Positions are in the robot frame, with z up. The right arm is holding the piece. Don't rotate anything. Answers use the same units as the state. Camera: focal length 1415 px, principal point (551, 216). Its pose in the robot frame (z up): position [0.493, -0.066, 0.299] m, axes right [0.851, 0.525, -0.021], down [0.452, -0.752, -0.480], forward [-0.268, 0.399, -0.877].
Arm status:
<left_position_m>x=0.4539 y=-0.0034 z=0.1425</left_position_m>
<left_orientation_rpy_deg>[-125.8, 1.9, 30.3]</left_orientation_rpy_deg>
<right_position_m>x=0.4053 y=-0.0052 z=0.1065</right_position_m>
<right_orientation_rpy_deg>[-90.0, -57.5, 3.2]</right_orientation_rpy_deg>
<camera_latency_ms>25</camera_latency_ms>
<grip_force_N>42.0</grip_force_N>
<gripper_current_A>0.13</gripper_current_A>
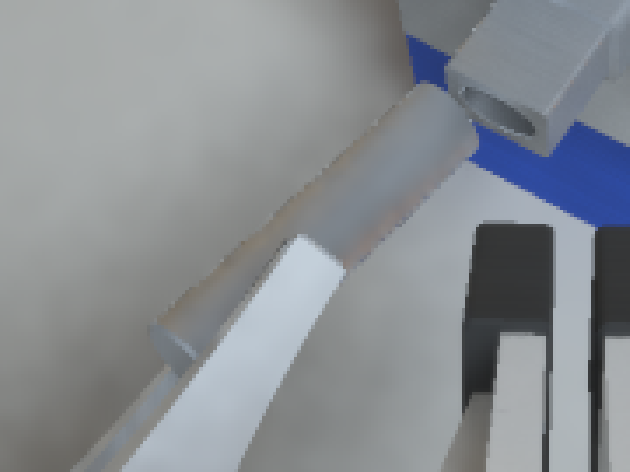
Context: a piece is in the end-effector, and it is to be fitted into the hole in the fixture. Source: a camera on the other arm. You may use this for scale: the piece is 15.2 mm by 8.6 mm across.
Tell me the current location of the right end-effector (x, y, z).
x=0.4053 y=-0.0052 z=0.1065

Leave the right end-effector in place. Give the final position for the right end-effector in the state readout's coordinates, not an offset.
x=0.4053 y=-0.0052 z=0.1065
